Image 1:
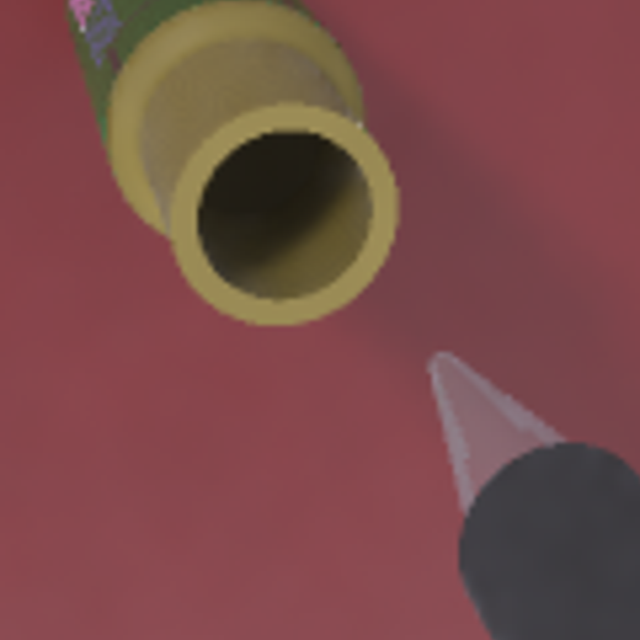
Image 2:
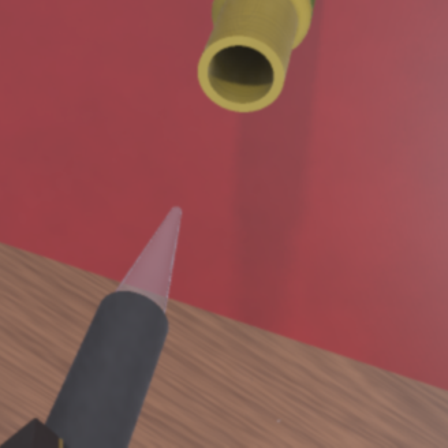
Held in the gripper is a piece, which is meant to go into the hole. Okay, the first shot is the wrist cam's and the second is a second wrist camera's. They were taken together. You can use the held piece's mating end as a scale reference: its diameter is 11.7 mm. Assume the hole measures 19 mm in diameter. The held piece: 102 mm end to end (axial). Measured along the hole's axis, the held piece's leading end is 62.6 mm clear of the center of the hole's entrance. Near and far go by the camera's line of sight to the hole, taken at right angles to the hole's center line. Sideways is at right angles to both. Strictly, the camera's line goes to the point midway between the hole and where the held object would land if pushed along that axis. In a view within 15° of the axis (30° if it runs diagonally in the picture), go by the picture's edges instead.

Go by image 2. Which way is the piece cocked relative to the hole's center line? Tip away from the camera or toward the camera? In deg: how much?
0.9° away

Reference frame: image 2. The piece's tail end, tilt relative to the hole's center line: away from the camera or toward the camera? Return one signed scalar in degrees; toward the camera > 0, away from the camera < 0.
0.9

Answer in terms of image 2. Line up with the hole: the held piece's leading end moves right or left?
Right

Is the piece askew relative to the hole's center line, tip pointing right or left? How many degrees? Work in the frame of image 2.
1.2° right

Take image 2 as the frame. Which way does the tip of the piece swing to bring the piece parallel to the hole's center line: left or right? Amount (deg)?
1.2° left

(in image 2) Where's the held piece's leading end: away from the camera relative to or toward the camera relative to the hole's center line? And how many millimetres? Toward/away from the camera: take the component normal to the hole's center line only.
4.1 mm away
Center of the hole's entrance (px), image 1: x=285, y=215
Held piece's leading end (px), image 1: x=442, y=365
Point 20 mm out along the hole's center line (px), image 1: x=313, y=267
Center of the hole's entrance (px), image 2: x=240, y=74
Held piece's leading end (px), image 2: x=176, y=210
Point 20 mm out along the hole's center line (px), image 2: x=228, y=109
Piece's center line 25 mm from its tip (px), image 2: x=148, y=280
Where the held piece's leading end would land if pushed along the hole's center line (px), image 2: x=223, y=82
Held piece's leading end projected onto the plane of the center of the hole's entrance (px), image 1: x=326, y=182

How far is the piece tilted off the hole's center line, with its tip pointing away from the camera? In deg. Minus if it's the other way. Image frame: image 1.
-1.4

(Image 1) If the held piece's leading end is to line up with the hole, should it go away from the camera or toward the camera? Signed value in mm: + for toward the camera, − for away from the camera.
-0.9

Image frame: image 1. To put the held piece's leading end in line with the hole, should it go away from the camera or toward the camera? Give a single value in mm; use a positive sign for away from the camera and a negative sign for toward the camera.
0.9
